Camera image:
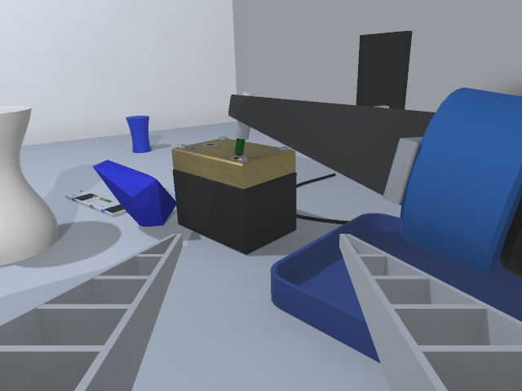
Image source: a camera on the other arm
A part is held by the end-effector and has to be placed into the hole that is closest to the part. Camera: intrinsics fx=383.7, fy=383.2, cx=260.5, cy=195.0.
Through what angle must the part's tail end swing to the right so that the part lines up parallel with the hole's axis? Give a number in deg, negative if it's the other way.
-11
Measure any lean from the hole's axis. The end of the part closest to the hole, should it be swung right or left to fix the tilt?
It should be swung right.
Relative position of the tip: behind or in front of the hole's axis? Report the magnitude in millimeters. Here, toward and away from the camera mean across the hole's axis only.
Can't tell exactly from this view: probably between 5 mm in front and 7 mm behind. A closer look or another angle would help.
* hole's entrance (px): [238, 158]
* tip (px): [238, 154]
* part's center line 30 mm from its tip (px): [245, 106]
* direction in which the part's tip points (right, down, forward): [-0.17, 0.94, 0.31]
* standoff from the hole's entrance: 2 mm
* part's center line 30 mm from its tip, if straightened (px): [236, 106]
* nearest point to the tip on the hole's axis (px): [238, 155]
